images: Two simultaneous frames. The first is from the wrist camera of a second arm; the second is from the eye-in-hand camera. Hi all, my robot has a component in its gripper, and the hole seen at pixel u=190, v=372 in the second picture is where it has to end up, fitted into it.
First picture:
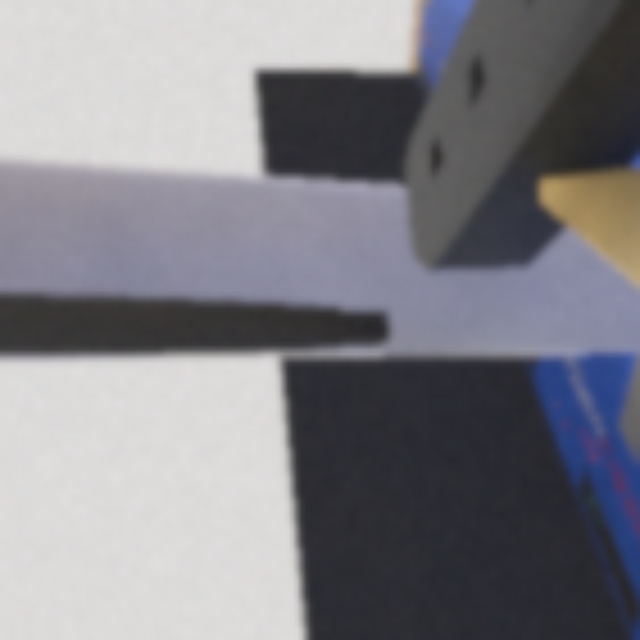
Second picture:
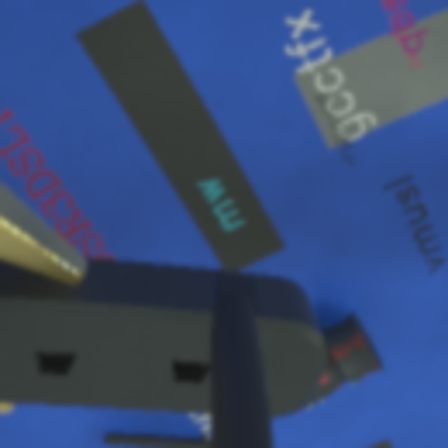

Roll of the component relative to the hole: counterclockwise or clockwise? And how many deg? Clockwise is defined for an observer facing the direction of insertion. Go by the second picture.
Can't tell exactly from this view: probably between 29 degrees clockwise and 1 degree clockwise. I'd look again from closer, or from another side.
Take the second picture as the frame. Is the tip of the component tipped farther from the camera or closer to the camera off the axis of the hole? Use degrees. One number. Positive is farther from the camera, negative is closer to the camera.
-1
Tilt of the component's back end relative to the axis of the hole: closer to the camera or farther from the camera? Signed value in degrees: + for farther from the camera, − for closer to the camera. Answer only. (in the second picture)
1
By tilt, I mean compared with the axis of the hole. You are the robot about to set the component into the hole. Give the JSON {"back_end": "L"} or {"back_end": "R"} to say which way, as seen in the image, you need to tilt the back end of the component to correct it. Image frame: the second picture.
{"back_end": "R"}
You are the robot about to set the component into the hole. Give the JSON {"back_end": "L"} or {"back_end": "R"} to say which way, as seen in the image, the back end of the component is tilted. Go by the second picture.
{"back_end": "L"}
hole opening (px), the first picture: (436, 155)
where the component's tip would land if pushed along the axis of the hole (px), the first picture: (450, 325)
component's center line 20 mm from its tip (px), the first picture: (218, 326)
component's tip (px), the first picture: (384, 328)
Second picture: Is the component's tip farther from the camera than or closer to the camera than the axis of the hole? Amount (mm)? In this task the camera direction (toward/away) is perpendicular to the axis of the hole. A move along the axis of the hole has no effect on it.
21 mm closer
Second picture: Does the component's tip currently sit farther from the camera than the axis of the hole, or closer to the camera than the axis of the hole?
closer
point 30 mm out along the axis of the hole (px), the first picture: (199, 156)
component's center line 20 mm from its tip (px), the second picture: (237, 368)
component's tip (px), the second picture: (231, 285)
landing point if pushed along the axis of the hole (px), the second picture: (224, 257)
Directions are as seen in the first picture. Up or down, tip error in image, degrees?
Down 4°
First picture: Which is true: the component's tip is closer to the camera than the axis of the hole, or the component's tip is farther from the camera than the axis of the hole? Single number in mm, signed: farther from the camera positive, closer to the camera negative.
-6
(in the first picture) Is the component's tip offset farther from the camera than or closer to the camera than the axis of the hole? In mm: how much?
6 mm closer
